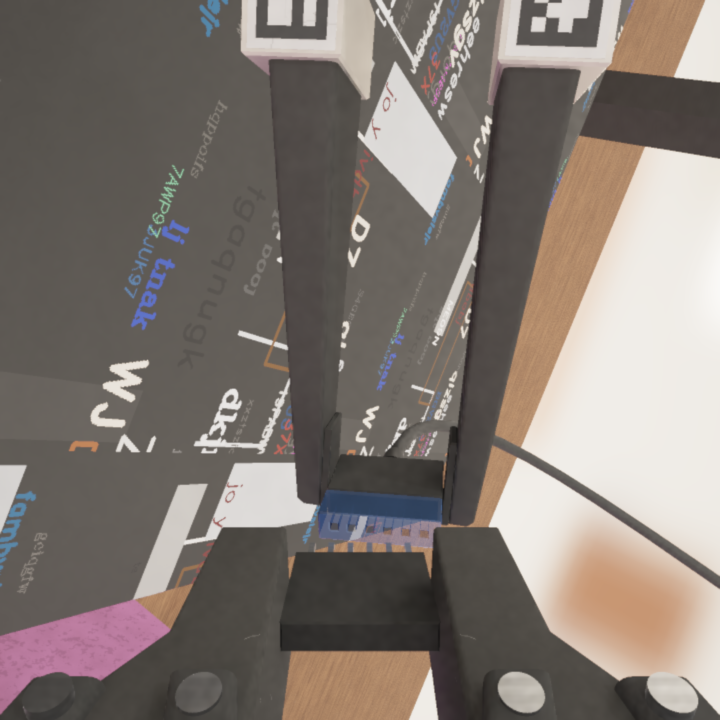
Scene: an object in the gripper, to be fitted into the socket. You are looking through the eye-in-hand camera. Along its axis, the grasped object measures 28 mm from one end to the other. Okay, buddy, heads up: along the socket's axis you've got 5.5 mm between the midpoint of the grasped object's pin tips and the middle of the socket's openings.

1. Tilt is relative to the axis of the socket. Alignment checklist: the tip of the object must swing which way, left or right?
right
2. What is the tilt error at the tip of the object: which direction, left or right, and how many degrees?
Left, 7°
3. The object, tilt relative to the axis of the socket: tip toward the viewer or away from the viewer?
Away
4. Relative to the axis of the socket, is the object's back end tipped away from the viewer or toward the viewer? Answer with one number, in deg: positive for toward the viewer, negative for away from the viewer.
14
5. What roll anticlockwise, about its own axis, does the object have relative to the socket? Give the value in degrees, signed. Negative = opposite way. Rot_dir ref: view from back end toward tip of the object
0
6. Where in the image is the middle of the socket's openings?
(378, 530)
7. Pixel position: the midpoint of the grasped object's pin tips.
(360, 545)
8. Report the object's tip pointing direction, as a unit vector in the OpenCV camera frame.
[0.00, -0.14, 0.99]
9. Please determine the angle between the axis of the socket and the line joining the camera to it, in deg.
37 deg
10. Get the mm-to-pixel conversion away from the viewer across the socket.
4.3
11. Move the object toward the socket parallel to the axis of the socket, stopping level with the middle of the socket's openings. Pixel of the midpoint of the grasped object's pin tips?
(364, 527)
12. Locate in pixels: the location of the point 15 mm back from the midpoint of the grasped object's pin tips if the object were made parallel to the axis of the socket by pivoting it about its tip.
(345, 604)
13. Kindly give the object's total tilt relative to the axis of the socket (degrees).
15 deg
